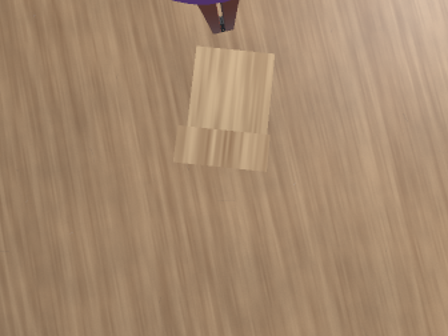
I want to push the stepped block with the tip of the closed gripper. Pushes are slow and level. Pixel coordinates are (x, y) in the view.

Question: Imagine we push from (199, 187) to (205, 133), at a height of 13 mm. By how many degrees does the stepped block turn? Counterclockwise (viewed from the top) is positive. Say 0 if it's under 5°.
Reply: -20
